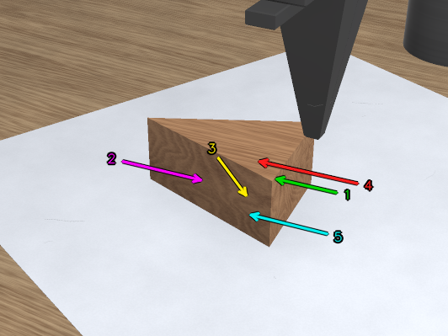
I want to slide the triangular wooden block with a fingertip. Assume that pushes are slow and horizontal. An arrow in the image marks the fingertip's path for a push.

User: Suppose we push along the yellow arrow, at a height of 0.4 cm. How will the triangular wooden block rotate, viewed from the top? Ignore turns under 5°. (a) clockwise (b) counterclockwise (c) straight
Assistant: c
